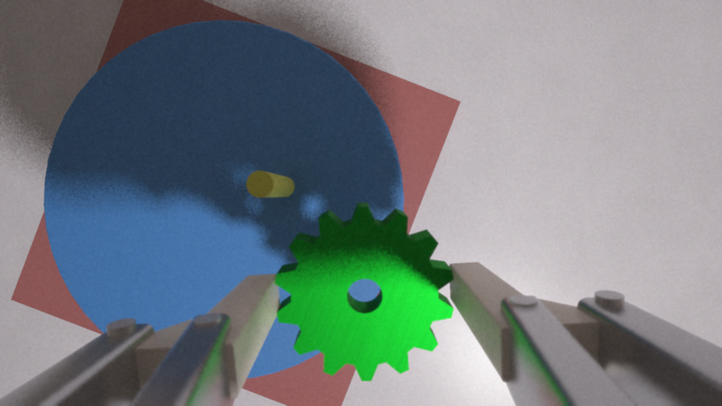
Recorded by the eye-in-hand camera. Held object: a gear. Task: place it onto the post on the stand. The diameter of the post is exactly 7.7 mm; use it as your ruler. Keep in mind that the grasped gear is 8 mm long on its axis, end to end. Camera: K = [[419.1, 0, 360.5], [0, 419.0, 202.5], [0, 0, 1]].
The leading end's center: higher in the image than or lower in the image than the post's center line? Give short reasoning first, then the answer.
Leading end at x=364, y=285, post at x=259, y=184
Gap along the axis ≈ 5.8 mm
Pushed straight on, it lands at x=364, y=281
Its miss has a component of 97.3 px down in the image
Scale that way ≈ 3.51 px/mm
Offset = 97.3 / 3.51 = 27.7 mm
Answer: lower

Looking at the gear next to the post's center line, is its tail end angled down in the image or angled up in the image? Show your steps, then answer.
Leading end at x=364, y=285
10 mm back along its center line: x=364, y=298
If it were straight, that would be at x=364, y=294
The difference has a component of 4.4 px down in the image
At about 4.02 px/mm, that's 4.4 / 4.02 = 1.1 mm
Its tail end leans asin(1.1 / 10) = 6° that way, so its leading end points up in the image
Answer: down

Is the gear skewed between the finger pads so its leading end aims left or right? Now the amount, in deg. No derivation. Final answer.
0°
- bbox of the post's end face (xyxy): [246, 170, 273, 197]
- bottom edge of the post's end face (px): x=259, y=197
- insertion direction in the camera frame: [0.00, -0.02, 1.00]
